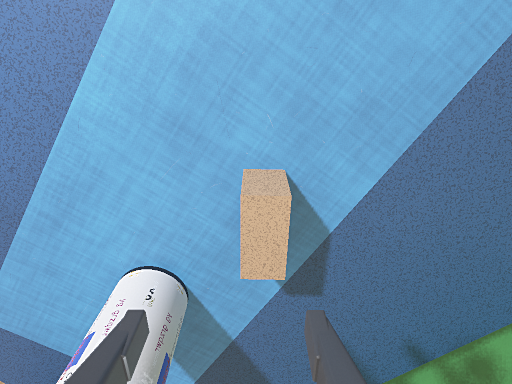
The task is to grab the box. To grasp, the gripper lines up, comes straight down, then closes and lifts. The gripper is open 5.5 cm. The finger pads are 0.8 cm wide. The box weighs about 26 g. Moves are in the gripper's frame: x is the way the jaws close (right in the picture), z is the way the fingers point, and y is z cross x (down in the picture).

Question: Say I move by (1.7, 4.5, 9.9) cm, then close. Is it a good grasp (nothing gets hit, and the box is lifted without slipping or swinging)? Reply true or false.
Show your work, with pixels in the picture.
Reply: Open fingertips: (225, 257) and (303, 257)
Their height above the table: 4.4 cm
Way in: clear.
The fingers overlap it by 0.5 cm from their tips.
Width at the pads: 3.1 cm
Once gripped, the pads press on it head-on.
Weight: about 26 g
Center of mass: (263, 222), 1.7 cm horizontally from the middle of where it's gripped
The pads can hold that.
Answer: true
